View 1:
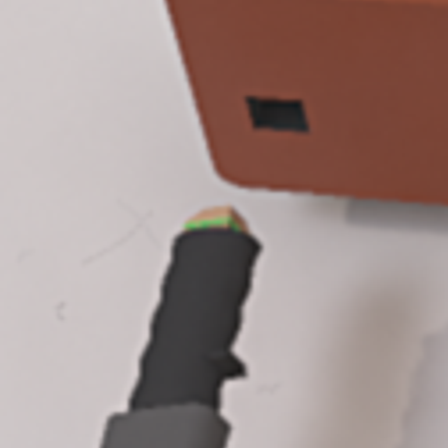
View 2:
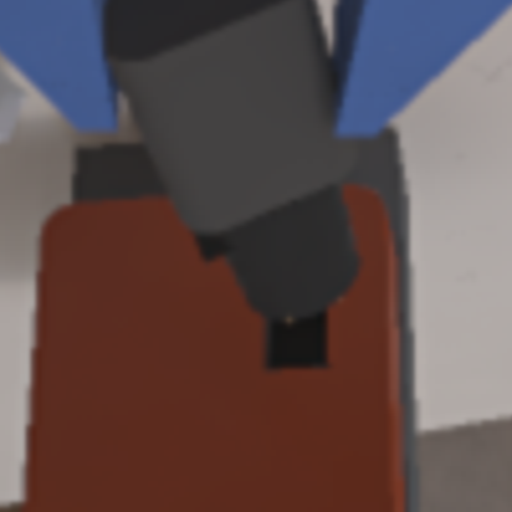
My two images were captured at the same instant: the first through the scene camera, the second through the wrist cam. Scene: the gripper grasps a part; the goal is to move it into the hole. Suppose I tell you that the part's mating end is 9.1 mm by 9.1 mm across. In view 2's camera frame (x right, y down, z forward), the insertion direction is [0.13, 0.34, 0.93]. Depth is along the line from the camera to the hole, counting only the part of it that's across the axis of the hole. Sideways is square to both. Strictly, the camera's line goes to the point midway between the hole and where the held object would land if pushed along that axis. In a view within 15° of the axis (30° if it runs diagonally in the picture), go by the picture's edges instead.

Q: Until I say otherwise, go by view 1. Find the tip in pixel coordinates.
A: [225, 214]
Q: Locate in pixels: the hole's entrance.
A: [277, 114]
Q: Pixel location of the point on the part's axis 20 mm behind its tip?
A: [199, 312]
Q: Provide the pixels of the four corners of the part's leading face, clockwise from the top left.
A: [204, 208], [230, 204], [246, 221], [220, 224]
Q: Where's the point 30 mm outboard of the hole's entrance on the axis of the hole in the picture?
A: [242, 257]
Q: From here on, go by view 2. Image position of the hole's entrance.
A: [295, 337]
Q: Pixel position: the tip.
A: [307, 290]
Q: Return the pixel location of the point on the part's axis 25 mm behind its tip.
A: [283, 224]
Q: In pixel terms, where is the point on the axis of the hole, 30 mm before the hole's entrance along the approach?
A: [264, 271]
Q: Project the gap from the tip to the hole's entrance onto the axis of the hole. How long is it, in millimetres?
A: 21.7 mm
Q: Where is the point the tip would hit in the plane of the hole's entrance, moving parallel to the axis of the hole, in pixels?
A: [325, 336]
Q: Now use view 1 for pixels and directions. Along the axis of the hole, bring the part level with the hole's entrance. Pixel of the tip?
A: [250, 112]
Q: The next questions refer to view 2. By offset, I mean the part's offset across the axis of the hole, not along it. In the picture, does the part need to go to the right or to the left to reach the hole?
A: It needs to go to the left.
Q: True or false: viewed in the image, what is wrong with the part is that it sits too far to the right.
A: True
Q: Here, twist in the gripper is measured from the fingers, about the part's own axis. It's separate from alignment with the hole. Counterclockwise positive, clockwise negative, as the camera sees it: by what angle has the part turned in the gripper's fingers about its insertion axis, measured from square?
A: 22°
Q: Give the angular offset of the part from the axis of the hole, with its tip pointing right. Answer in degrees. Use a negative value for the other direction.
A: -1
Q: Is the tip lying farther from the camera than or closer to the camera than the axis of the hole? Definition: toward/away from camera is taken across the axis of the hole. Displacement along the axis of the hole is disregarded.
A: Closer
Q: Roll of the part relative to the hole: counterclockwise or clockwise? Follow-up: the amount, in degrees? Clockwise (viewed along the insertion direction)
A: 22 degrees counterclockwise
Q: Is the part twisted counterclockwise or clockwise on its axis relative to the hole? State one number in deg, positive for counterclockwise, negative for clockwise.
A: 22
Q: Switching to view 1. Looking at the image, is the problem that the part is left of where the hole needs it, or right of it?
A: It's left of it.
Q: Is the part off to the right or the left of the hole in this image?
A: The left
